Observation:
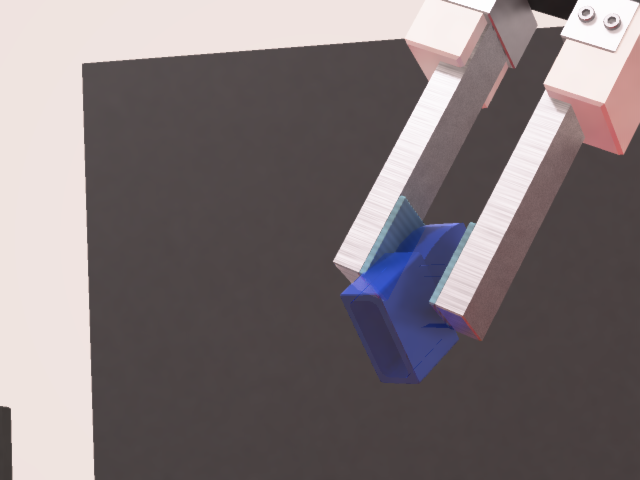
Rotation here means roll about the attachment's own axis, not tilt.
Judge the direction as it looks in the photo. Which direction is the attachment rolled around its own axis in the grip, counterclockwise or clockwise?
counterclockwise
